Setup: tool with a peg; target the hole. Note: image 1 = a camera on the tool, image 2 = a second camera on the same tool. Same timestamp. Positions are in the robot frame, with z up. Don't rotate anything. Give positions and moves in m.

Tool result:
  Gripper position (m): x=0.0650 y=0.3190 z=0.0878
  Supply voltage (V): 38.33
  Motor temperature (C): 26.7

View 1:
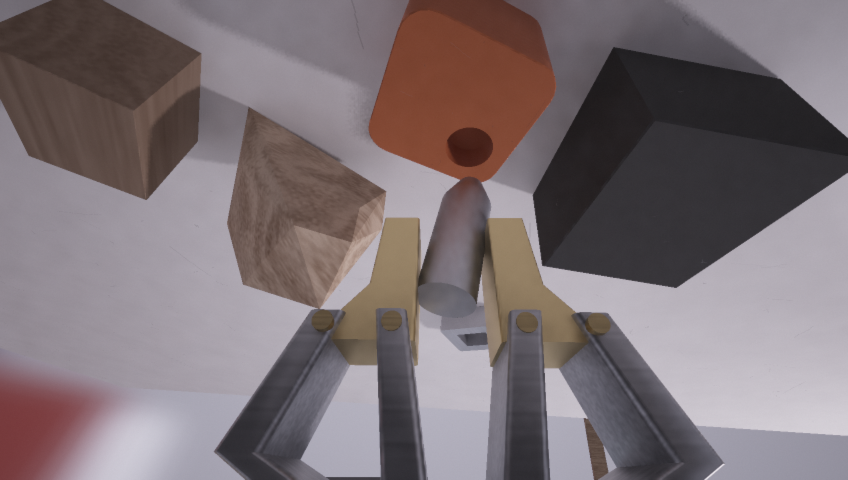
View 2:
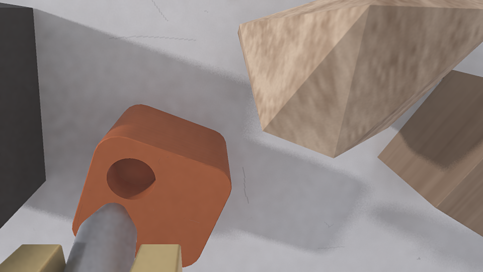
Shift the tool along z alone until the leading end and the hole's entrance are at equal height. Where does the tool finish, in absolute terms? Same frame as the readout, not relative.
x=0.0650 y=0.3190 z=0.0661
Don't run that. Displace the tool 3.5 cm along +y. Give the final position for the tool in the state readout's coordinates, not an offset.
x=0.0650 y=0.3540 z=0.0878
